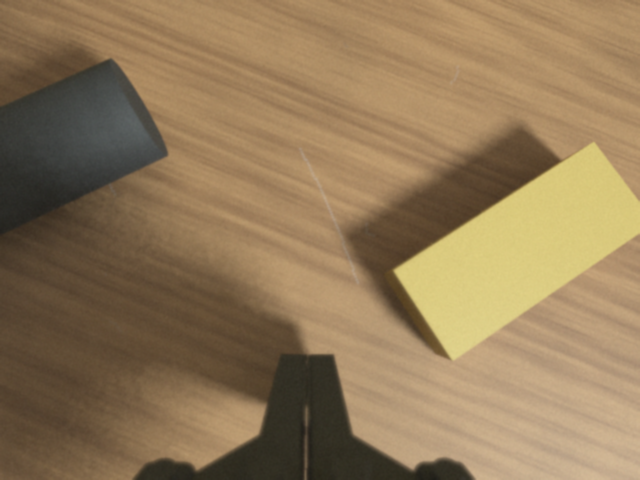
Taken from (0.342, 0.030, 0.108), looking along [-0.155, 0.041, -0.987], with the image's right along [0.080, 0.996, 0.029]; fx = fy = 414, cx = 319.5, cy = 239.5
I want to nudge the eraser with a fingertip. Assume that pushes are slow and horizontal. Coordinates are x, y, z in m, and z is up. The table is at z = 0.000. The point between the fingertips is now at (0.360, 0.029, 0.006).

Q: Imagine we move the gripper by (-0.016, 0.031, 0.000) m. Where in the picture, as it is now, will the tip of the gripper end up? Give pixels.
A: (429, 305)

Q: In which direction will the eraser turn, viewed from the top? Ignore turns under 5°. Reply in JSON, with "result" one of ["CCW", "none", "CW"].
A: {"result": "none"}

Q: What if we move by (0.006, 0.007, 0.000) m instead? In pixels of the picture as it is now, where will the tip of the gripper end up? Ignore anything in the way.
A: (340, 407)

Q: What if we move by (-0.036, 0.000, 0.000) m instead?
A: (295, 234)
